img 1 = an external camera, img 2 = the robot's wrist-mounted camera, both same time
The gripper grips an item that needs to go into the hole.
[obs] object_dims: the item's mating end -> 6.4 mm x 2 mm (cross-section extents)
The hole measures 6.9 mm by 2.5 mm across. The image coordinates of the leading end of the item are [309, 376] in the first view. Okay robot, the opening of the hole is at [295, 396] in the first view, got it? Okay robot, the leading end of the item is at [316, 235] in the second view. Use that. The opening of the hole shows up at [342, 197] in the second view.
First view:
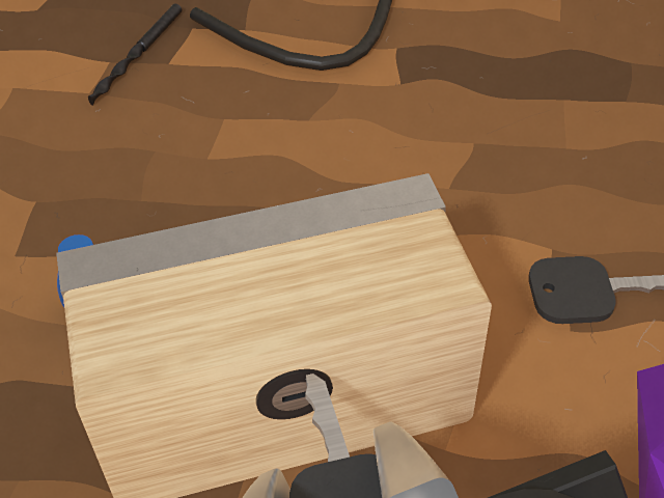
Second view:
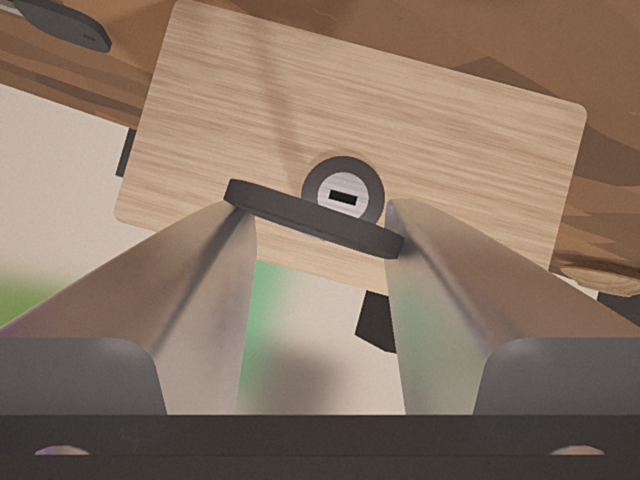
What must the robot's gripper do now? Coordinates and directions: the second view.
Twist the item 3 degrees anticlockwise, as seen from its rear end. Shift the item 6.5 mm to the right and 9.4 mm toward the top of the picture. Then guide it straight in.
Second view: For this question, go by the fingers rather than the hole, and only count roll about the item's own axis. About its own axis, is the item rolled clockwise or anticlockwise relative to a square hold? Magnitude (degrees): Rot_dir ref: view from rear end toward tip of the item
Clockwise, 19 degrees
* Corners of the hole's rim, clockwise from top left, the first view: [281, 397], [307, 390], [308, 396], [282, 402]
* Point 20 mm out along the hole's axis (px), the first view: [314, 462]
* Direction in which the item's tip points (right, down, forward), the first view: [-0.27, -0.71, 0.65]
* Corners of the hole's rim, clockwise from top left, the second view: [330, 189], [358, 196], [355, 206], [327, 198]
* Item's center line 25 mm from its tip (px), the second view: [315, 228]
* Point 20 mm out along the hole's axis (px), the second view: [347, 184]
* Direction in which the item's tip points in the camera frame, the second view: [0.00, 0.04, 1.00]
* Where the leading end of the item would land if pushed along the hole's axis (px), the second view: [316, 236]
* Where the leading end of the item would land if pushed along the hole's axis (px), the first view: [307, 369]
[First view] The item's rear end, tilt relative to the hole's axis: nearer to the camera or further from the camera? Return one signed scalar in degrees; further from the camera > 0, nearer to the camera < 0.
0
